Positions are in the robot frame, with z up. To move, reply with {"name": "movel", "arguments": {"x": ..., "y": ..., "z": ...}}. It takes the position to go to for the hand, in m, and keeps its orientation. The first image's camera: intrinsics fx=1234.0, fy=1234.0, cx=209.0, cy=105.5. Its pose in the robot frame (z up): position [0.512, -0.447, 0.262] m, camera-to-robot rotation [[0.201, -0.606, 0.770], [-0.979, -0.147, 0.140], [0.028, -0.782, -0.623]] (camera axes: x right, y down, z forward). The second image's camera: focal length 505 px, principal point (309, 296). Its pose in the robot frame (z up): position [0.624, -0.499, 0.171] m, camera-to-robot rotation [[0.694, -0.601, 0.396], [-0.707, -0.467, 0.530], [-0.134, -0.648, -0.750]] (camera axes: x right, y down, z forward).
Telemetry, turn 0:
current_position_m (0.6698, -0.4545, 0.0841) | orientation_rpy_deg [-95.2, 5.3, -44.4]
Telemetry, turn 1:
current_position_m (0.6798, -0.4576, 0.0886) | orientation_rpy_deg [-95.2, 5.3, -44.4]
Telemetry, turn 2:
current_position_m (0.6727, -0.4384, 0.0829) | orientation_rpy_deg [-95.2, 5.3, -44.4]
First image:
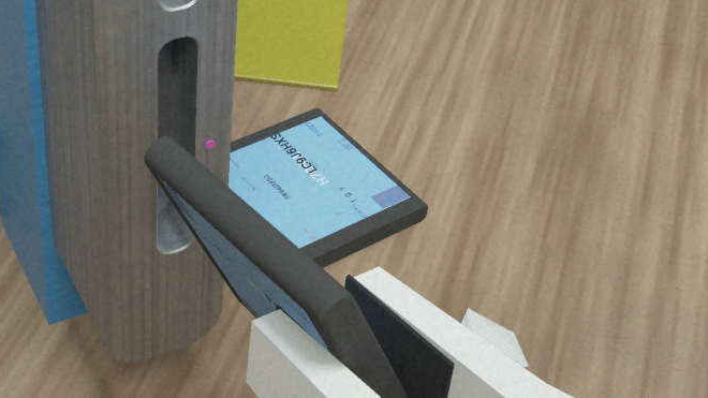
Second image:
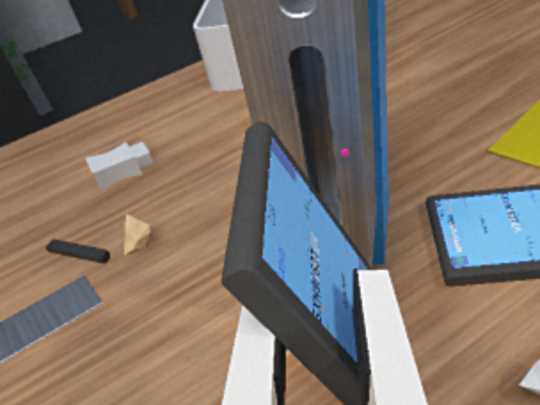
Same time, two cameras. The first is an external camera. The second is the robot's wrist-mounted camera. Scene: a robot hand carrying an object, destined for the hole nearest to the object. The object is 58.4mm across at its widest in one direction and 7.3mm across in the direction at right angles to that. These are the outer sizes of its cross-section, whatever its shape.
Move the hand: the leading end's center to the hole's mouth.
{"name": "movel", "arguments": {"x": 0.6852, "y": -0.4293, "z": 0.0903}}
